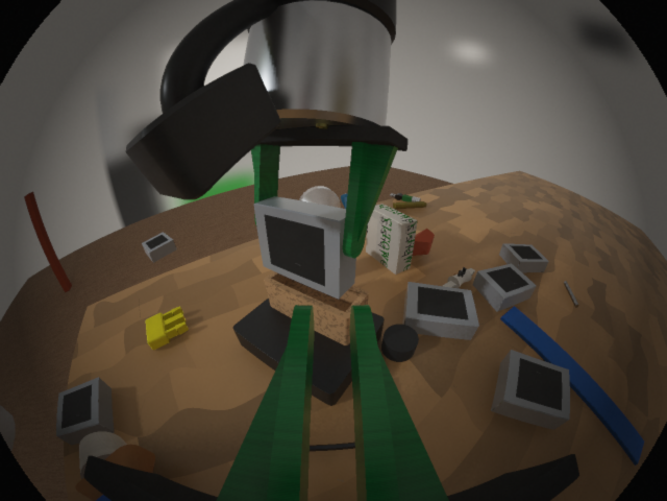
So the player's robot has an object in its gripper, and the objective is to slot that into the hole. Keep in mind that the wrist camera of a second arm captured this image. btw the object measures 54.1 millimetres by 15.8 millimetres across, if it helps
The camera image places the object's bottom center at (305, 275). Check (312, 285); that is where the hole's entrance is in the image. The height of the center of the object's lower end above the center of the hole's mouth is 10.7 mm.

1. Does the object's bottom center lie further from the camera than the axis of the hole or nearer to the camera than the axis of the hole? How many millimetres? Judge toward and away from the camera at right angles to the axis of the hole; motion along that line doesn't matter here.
nearer, 3.2 mm
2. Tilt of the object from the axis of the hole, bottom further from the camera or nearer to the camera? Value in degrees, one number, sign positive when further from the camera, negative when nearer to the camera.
-2
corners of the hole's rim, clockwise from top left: (270, 278), (288, 265), (360, 293), (345, 312)
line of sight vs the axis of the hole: 51°
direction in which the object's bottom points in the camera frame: [0.01, 0.86, 0.50]
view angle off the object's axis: 56°
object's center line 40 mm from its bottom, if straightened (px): (298, 207)
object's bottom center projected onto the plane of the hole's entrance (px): (307, 289)
